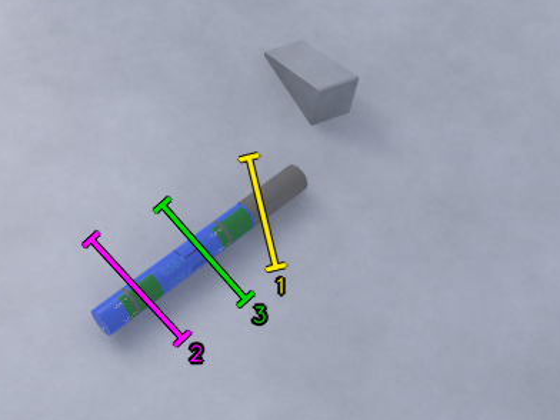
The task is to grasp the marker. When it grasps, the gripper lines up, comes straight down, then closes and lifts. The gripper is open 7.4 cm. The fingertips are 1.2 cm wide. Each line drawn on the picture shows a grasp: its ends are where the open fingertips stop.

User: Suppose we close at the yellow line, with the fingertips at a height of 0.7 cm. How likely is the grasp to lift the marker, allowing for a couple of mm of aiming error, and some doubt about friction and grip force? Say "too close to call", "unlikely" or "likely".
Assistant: likely
